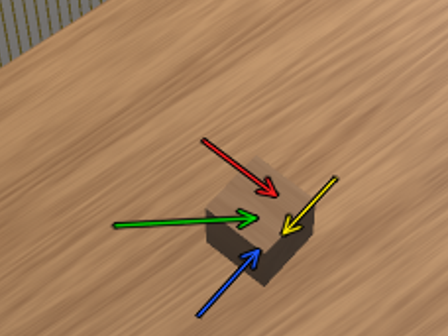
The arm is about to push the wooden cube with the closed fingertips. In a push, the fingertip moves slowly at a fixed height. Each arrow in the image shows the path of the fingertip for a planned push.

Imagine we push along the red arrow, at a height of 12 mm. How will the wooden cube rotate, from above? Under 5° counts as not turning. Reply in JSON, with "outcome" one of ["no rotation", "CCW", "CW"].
{"outcome": "CW"}
